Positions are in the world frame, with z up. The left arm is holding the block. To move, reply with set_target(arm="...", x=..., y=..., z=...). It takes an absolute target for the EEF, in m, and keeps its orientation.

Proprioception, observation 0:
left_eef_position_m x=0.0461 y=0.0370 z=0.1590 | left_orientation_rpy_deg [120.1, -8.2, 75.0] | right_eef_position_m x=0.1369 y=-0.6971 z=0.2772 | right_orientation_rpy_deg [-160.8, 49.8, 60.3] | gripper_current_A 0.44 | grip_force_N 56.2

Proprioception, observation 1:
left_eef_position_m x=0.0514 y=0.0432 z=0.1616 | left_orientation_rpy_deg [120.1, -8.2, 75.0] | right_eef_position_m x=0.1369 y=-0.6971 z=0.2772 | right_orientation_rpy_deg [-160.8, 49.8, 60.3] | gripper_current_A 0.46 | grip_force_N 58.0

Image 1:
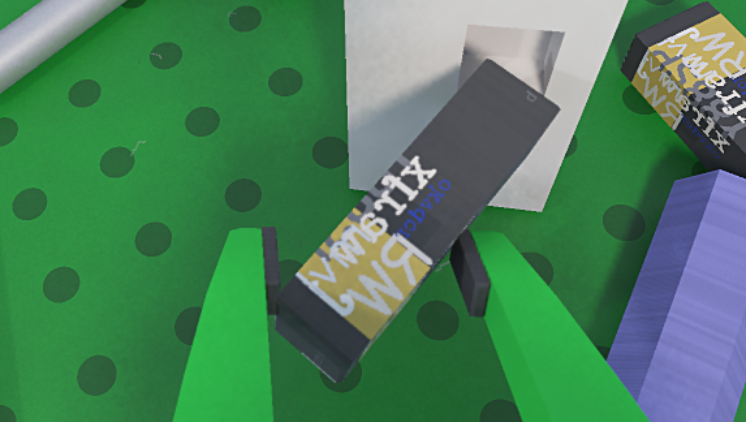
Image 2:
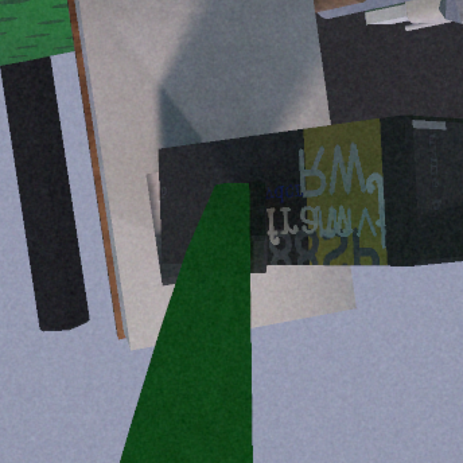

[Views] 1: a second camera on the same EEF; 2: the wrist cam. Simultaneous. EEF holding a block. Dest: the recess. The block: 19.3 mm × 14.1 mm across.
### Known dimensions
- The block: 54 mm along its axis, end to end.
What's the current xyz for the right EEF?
x=0.1369 y=-0.6971 z=0.2772
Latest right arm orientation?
[-160.8, 49.8, 60.3]
